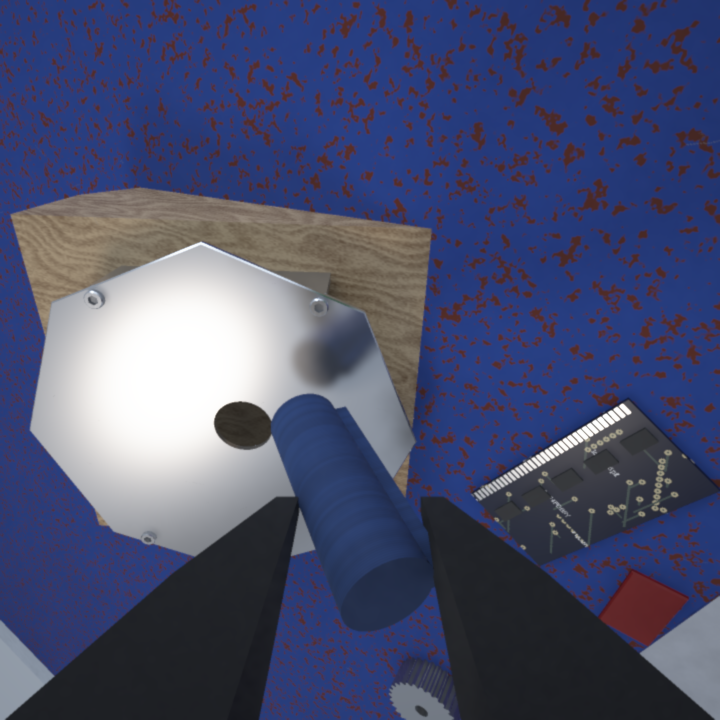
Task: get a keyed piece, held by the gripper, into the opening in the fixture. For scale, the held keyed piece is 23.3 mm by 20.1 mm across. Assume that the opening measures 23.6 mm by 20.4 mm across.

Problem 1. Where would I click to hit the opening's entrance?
(243, 426)
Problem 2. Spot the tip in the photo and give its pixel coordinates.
(304, 422)
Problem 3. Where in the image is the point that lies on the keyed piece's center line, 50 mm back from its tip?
(367, 551)
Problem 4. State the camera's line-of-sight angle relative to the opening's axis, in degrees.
37°
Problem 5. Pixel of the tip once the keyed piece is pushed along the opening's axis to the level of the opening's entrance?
(310, 390)
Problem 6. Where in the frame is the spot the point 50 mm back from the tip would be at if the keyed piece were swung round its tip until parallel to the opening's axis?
(277, 560)
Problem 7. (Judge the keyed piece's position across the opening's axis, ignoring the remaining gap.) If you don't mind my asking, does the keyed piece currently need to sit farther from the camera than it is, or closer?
farther
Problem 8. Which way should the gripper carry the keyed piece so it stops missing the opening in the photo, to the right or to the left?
It should carry it to the left.
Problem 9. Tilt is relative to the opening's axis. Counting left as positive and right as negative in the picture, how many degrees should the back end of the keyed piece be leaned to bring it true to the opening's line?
21°
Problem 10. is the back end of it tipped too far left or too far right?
right
